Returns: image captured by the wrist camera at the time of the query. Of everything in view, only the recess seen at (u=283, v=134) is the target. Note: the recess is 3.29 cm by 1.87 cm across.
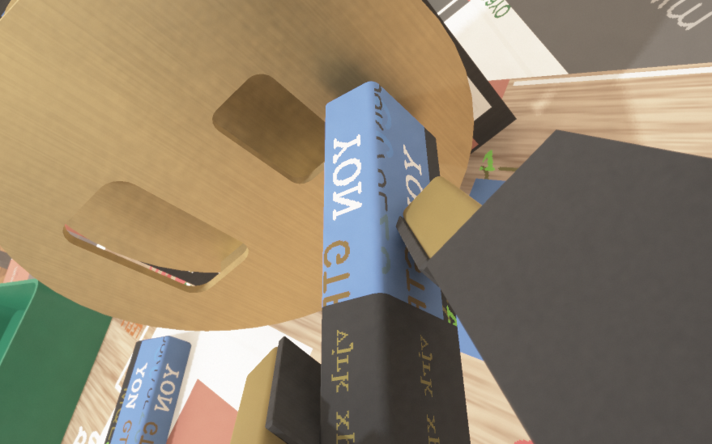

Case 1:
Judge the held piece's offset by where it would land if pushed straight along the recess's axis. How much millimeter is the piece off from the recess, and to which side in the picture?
24.0 mm to the right

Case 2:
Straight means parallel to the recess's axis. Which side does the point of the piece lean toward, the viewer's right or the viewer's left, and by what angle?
The viewer's right, 17°

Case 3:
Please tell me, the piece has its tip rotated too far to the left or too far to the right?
Too far to the right.

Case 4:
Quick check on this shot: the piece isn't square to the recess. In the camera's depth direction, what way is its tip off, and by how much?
Toward the camera, 14°

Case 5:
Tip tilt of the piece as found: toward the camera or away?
As found, the tip is tilted 14° toward the camera.
